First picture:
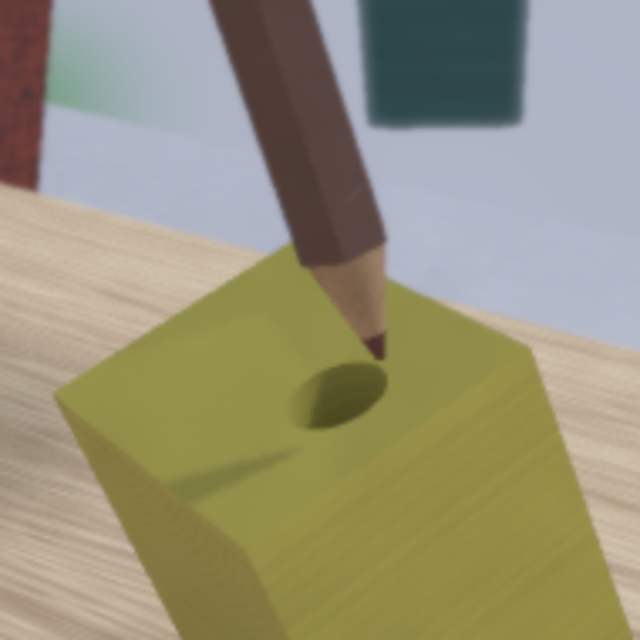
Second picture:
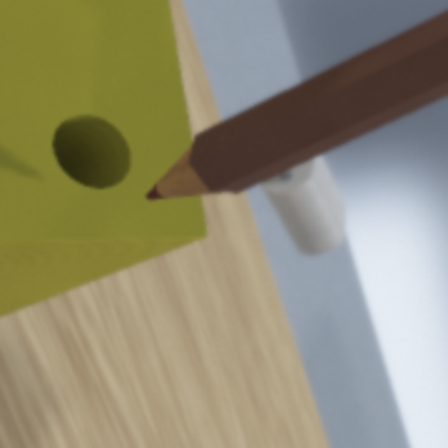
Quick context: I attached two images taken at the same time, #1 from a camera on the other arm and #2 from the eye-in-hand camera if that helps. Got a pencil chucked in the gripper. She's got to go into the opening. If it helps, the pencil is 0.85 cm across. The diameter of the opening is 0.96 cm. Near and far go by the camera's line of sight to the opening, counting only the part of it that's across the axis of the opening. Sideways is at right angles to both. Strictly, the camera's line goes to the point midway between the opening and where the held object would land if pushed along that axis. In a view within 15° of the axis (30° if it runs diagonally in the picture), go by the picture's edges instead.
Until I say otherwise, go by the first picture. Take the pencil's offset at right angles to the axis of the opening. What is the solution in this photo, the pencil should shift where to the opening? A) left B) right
A
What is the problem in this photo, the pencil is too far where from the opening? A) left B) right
B
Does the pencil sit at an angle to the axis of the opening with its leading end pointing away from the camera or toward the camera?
Toward
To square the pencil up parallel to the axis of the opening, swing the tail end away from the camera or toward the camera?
Toward
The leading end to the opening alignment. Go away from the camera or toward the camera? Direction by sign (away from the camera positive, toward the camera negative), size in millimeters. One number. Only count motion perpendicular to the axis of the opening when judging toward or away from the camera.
6.1
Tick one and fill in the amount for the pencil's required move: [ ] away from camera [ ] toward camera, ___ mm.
Away from camera, 6.1 mm
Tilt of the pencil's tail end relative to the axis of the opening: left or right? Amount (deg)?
Right, 3 deg
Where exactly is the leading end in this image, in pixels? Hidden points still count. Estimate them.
(381, 358)
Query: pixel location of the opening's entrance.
(336, 395)
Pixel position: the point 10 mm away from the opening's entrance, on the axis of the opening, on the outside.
(297, 304)
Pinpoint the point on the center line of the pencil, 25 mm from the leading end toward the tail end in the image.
(289, 86)
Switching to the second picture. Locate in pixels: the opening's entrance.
(93, 151)
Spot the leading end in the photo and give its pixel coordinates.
(148, 196)
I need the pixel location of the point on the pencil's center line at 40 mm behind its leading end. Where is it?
(419, 67)
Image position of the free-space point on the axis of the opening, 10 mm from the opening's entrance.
(148, 125)
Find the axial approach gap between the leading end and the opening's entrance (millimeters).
5.4 mm
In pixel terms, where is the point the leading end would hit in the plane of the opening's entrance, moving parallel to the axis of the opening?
(119, 209)
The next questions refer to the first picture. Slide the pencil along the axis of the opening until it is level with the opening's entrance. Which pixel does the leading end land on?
(401, 408)
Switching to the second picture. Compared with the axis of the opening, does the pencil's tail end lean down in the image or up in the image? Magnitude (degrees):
Up, 2 deg
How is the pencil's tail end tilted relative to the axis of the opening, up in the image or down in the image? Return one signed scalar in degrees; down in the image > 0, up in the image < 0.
-2
